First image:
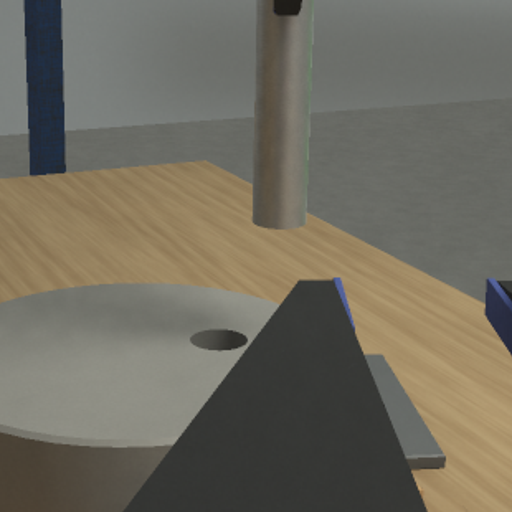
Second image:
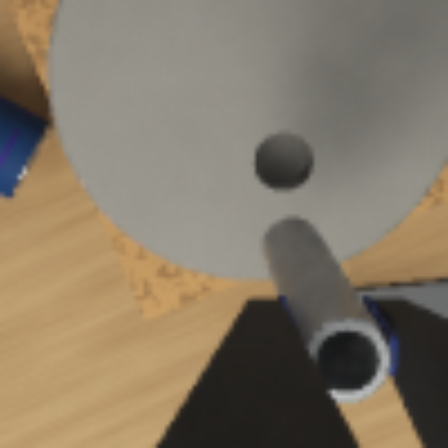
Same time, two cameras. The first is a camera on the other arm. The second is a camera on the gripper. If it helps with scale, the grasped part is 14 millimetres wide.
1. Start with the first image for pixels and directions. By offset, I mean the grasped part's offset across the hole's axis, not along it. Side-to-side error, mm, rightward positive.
15.2 mm
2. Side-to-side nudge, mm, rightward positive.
-15.2 mm
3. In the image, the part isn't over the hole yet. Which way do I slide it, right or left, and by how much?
Left, 15.2 mm
